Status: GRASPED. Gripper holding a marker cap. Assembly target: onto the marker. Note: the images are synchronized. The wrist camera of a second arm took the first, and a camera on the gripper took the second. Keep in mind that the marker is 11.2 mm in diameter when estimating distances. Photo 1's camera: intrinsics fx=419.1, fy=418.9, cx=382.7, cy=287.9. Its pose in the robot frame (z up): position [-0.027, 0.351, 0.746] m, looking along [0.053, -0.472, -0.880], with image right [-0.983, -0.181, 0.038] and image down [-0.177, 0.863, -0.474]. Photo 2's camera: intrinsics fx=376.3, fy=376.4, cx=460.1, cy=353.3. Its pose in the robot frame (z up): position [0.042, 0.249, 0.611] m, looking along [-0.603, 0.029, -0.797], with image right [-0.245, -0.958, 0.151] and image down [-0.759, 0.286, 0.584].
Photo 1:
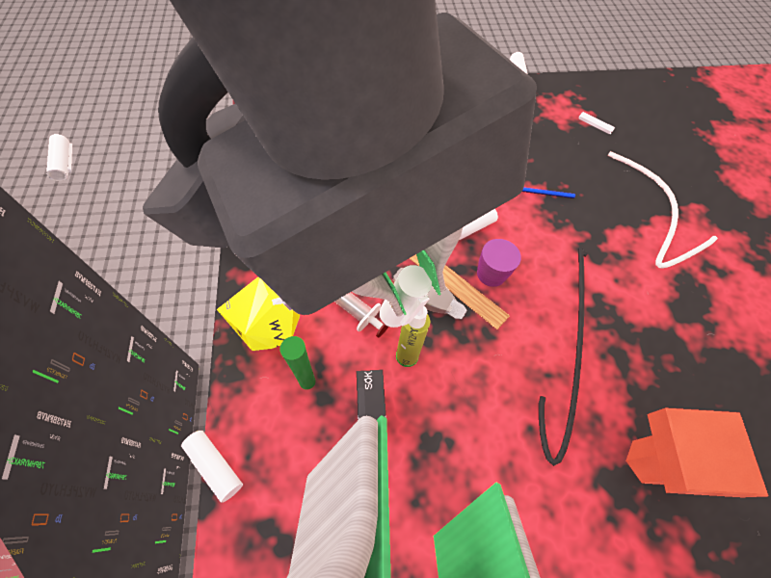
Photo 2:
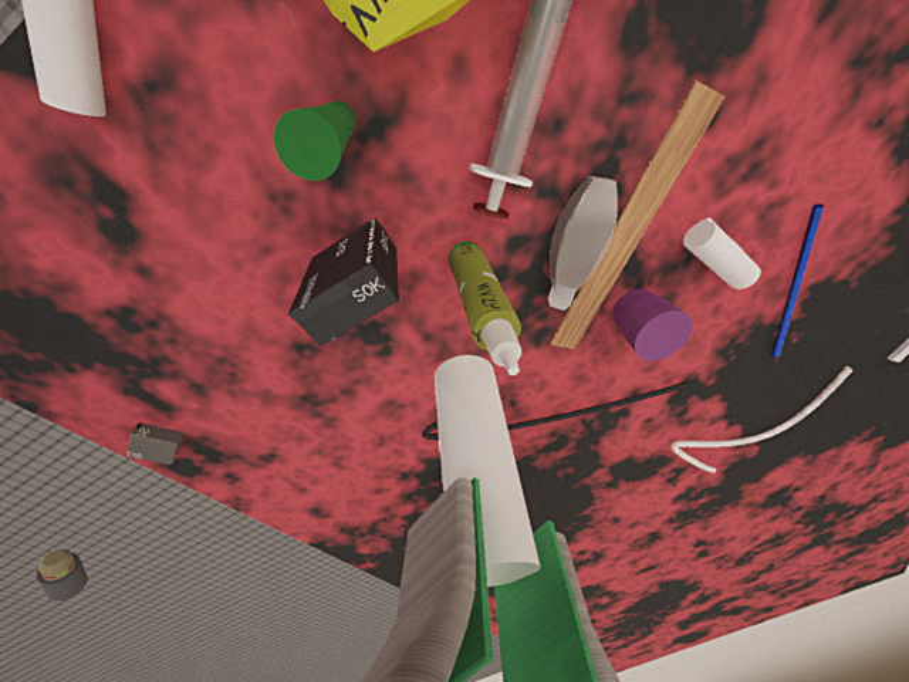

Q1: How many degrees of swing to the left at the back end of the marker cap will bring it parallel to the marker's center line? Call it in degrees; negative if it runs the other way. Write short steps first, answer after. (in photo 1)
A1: Leading end at (393, 313)
30 mm back along its center line: (406, 294)
If it were straight, that would be at (396, 288)
The difference has a component of 10.5 px to the right
At about 2.05 px/mm, that's 10.5 / 2.05 = 5.1 mm
Its back end leans asin(5.1 / 30) = 10° that way, so its leading end points to the left
Answer: 10

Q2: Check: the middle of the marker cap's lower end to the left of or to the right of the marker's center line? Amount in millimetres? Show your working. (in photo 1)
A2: Leading end at (393, 313), marker at (420, 305)
Gap along the axis ≈ 12.5 mm
Pushed straight on, it lands at (392, 322)
Its miss has a component of 24.5 px to the left
Scale that way ≈ 1.71 px/mm
Offset = 24.5 / 1.71 = 14.3 mm
Answer: 14.3 mm left

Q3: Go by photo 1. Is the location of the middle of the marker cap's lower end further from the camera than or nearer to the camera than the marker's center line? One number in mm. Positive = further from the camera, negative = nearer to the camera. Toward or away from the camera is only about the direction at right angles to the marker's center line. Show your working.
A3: Photo 1: leading end at (393, 313), marker at (420, 305)
Photo 2: leading end at (463, 375), marker at (513, 370)
Let g be the gap along the axis, d the offset away from photo 1's camera, and s the offset to the right in photo 1
s ≈ -14.4 mm
In photo 1 it looks -8.5 mm out along the axis: 0.45 g + 0.89 d + 0.06 s = -8.5
In photo 2 it looks -4.0 mm out along the axis: 0.67 g + 0.12 d + 0.73 s = -4.0
Solving: g = 12.4 mm, d = -14.8 mm
Answer: -14.8

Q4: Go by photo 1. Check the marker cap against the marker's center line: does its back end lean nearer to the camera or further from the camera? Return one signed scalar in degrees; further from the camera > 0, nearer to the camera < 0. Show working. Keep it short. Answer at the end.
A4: If it were straight, the marker cap would be seen about 25° from end-on
It's seen about 22° from end-on
Its back end leans 25 - 22 = 3° nearer to the camera, so its leading end points further from the camera
Answer: -3
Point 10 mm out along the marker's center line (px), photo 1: (422, 297)
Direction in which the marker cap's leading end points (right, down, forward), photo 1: [-0.19, 0.37, 0.91]
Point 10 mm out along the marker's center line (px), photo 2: (522, 392)
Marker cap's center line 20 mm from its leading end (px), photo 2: (474, 442)
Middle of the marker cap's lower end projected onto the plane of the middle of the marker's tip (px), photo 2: (457, 347)

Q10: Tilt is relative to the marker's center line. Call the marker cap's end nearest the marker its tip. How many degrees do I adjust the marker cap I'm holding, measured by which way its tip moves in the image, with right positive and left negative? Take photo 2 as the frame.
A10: -5°

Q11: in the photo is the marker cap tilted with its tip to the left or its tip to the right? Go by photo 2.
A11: right
